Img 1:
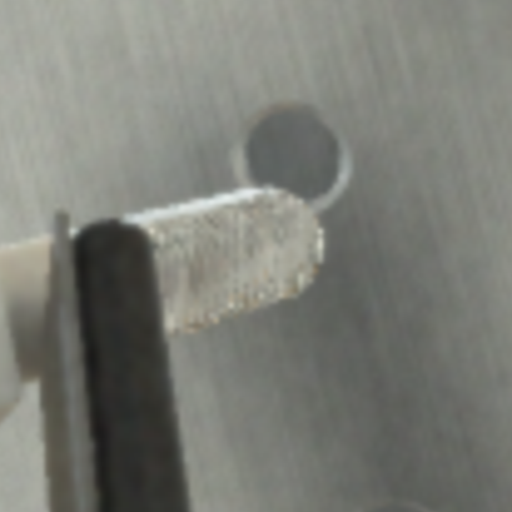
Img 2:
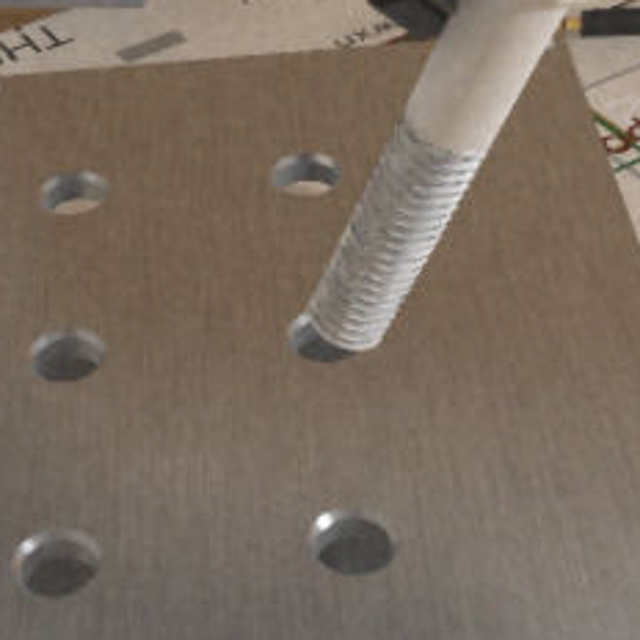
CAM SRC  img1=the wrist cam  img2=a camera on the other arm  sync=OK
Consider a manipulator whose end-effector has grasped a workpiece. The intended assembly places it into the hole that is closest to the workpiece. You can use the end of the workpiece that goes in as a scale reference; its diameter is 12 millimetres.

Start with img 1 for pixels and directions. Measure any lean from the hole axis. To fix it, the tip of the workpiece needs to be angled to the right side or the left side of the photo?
It needs to be angled to the left side.

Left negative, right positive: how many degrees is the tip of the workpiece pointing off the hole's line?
21.8°

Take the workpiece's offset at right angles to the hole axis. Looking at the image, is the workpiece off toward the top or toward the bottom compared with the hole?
It's off toward the bottom of the image.

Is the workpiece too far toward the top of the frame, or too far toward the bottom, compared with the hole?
Too far toward the bottom

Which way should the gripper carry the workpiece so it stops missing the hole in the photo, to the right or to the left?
It should carry it to the left.

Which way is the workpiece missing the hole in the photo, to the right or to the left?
It's missing it to the right.

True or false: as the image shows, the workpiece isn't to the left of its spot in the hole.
True
